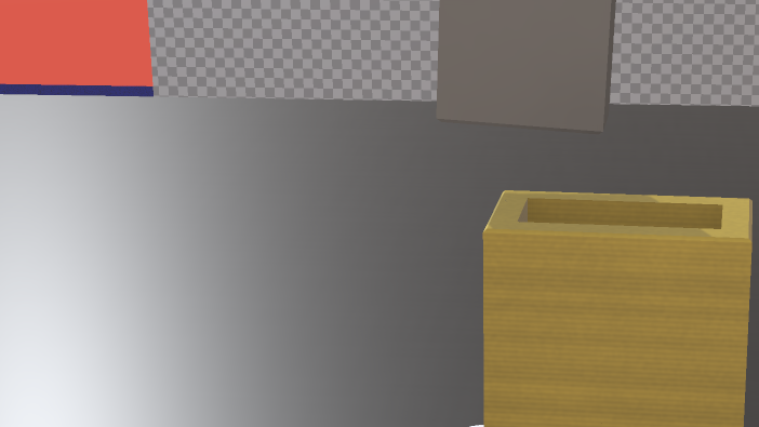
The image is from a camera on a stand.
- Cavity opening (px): [621, 213]
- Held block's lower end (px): [523, 121]
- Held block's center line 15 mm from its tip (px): [528, 7]
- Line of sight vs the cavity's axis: 74°
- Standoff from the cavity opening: 0.7 cm
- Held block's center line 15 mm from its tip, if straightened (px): [523, 5]
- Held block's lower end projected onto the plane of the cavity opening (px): [523, 172]
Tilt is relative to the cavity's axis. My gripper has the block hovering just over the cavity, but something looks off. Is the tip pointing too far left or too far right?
Too far left.
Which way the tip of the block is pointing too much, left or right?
It points too much to the left.
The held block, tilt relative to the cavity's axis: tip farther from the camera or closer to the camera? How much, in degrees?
Farther, 2°
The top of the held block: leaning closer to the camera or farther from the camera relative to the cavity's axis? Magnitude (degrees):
Closer, 2°
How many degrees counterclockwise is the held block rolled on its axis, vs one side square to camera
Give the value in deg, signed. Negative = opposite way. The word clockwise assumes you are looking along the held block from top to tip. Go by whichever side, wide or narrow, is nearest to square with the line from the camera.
-7
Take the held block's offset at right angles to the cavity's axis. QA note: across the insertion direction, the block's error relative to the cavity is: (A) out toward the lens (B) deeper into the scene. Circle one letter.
B
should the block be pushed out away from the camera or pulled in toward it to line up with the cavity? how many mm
pulled in toward the camera, 18 mm
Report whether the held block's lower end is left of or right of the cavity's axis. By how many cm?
Left, 1.2 cm
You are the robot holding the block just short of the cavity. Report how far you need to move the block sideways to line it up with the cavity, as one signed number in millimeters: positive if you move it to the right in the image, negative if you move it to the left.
+12 mm
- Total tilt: 3°
